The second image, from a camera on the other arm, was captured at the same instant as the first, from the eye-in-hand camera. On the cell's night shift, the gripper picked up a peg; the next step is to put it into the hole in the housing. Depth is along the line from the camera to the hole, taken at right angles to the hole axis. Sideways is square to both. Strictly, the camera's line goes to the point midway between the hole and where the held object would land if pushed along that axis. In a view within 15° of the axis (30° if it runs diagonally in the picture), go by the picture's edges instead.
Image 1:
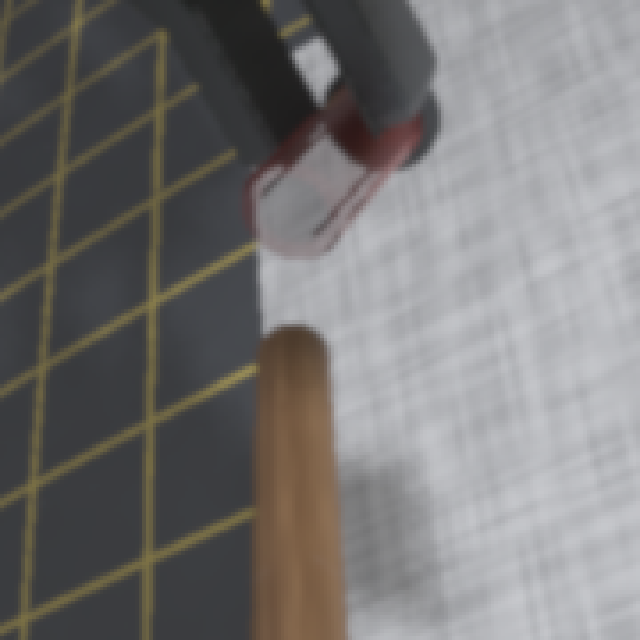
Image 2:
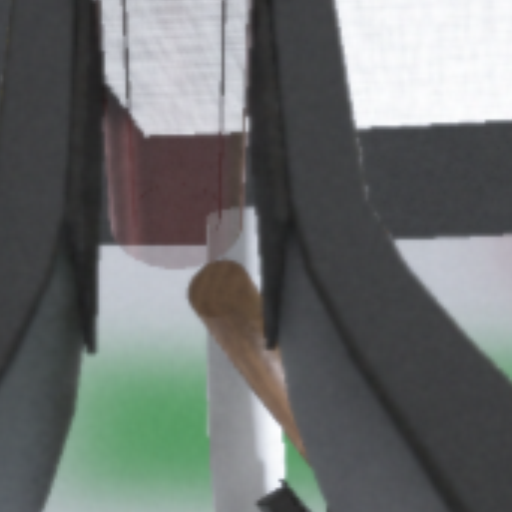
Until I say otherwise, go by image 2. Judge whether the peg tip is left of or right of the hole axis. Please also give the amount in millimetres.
Right, 3.5 mm

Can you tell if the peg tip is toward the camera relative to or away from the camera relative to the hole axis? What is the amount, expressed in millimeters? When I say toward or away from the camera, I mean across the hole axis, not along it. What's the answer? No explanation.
Away, 7.2 mm

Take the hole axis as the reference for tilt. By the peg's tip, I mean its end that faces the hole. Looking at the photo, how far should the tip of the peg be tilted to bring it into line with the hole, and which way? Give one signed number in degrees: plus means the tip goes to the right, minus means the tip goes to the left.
20°

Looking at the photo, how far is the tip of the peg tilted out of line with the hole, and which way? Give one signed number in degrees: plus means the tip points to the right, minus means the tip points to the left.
-20°

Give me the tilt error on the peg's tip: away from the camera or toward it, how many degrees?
Toward the camera, 8°

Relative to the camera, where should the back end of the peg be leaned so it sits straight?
Toward the camera
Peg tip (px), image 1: (293, 355)
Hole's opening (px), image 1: (291, 211)
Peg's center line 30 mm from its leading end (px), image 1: (298, 570)
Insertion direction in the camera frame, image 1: [0.34, -0.65, 0.68]
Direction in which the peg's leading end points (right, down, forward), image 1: [-0.02, -0.66, 0.75]
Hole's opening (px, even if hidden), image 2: (176, 218)
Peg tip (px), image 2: (218, 288)
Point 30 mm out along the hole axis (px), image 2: (179, 431)
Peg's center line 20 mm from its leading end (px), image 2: (281, 380)
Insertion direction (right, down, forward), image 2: [-0.01, -0.80, -0.60]
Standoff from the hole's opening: 17.2 mm
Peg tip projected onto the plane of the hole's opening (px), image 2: (221, 152)
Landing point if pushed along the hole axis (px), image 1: (359, 266)
